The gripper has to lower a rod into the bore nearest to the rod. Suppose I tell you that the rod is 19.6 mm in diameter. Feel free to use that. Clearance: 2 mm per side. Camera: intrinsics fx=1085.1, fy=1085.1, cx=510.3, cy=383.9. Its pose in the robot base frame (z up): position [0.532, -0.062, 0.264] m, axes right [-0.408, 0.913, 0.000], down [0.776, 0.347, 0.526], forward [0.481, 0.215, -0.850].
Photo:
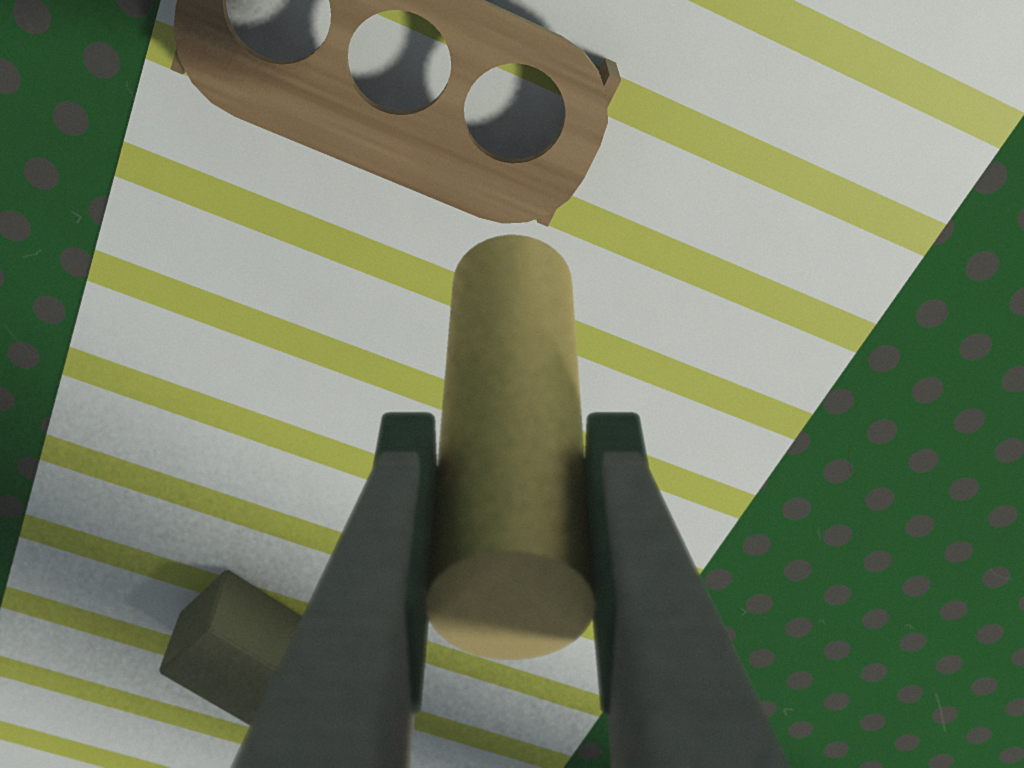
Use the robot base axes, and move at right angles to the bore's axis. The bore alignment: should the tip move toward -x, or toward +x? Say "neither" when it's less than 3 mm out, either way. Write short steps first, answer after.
Move to the right ≈ 0.6 mm, along [-0.41, 0.91, 0.00]
Move further from the camera ≈ -0.8 mm, along [0.91, 0.41, 0.00]
x: 0.6 × -0.41 + -0.8 × 0.91 = -1.0 mm
=> neither
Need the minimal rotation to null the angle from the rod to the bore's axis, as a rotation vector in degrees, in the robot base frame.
[3, -7, 0]
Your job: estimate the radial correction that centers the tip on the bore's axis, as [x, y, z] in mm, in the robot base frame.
[-1.0, 0.2, 0.0]
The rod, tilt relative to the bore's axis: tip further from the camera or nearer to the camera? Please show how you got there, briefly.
If it were straight, the rod would be seen about 27° from end-on
It's seen about 34° from end-on
Its tail end leans 34 - 27 = 7° further from the camera, so its tip points nearer to the camera
=> Nearer
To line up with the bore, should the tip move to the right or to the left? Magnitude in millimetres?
Right, 0.6 mm
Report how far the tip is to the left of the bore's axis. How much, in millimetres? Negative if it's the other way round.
0.6
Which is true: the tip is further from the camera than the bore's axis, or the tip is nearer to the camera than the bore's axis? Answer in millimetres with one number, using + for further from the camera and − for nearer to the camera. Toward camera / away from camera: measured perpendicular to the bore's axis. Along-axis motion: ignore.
0.8
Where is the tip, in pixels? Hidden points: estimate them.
(512, 286)
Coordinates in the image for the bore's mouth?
(514, 114)
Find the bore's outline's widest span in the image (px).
102 px
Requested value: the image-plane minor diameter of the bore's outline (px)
99 px
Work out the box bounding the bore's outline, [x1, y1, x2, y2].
[463, 63, 565, 163]
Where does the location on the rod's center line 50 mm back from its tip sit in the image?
(510, 505)
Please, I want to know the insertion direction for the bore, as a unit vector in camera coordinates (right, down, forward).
[0.00, -0.53, 0.85]
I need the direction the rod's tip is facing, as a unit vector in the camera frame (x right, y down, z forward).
[0.01, -0.63, 0.78]
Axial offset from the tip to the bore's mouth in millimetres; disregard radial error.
86.6 mm
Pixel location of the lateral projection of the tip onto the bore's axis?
(516, 281)
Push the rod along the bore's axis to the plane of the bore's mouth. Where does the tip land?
(512, 118)
